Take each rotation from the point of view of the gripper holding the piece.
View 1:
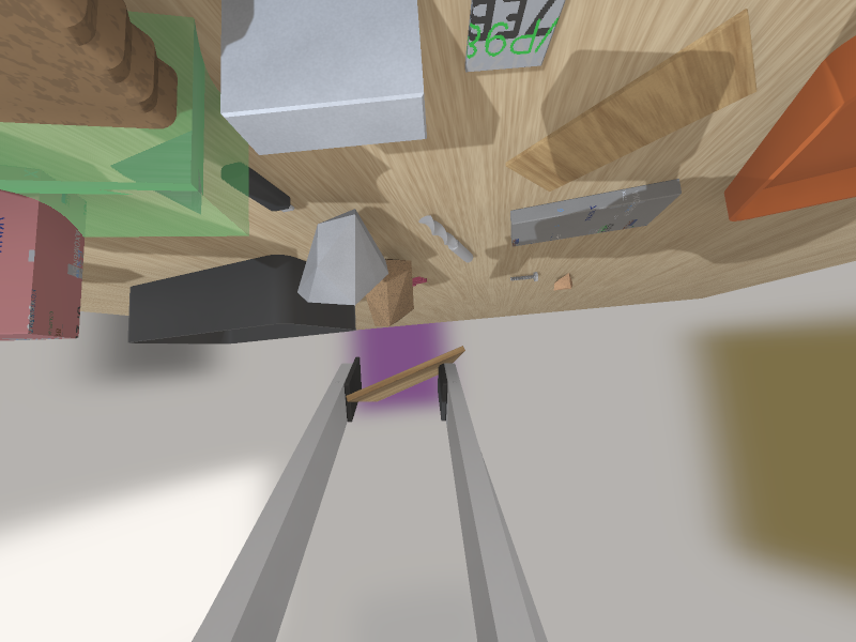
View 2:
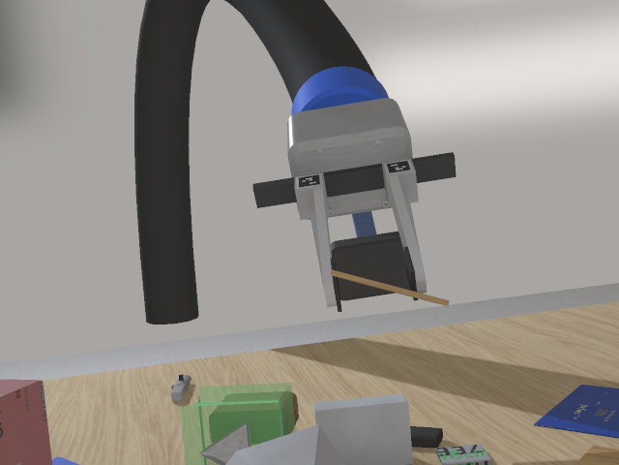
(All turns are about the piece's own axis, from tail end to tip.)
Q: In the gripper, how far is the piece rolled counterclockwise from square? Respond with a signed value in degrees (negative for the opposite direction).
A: +23
